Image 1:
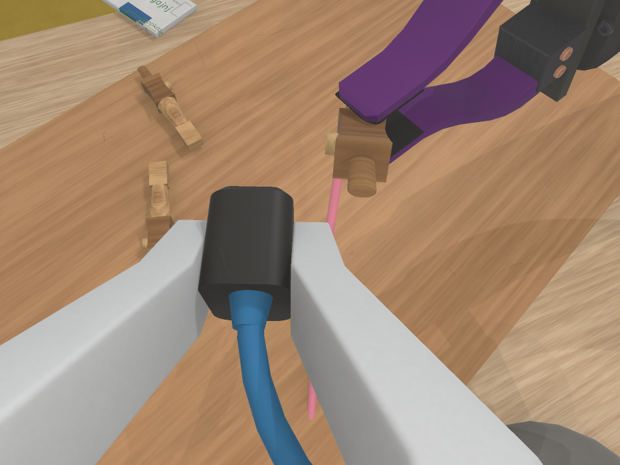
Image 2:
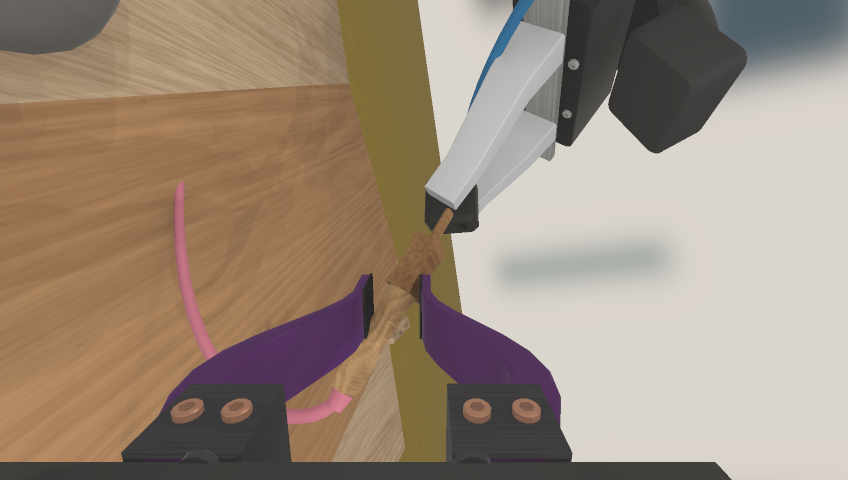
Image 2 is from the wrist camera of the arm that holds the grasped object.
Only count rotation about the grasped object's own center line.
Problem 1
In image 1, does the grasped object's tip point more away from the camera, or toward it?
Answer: toward
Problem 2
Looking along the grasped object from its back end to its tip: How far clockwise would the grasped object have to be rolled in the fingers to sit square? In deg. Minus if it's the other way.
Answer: 15
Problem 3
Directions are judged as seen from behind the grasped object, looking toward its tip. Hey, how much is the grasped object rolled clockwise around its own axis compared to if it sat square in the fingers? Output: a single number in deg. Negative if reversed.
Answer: -15
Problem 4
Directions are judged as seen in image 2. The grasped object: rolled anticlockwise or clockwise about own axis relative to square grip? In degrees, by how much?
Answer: anticlockwise, 15 degrees
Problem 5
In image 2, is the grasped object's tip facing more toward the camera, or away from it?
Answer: away
